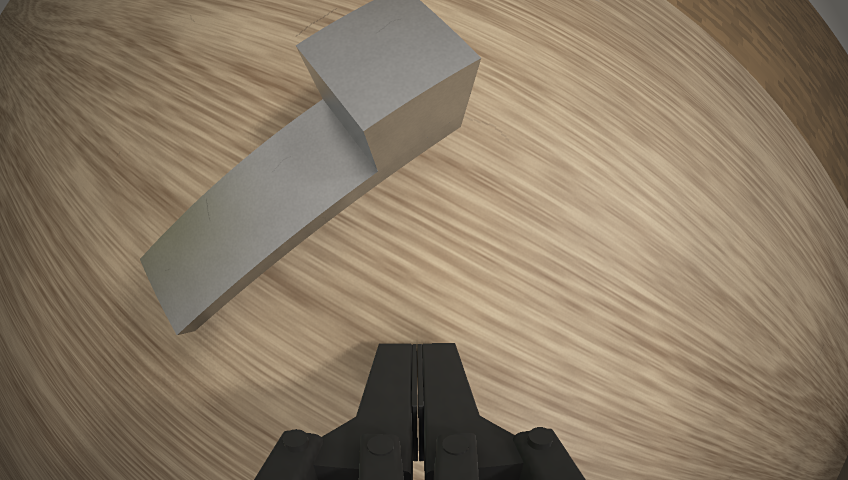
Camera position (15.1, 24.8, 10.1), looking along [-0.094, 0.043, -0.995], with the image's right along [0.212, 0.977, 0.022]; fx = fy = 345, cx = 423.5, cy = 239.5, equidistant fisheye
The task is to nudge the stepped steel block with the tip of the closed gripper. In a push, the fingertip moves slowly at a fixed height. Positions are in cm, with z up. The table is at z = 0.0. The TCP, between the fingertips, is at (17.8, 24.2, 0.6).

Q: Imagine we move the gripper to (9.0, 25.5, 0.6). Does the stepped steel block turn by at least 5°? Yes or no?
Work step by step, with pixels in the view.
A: The push goes from (417, 371) to (396, 78).
In the view, it goes mostly up.
The center of mass is at (322, 147). Projected to the push's height, it's at (328, 156).
The push's line passes right of the center of mass.
Pushing up, right of the center of mass, turns it counterclockwise.
Answer: Yes
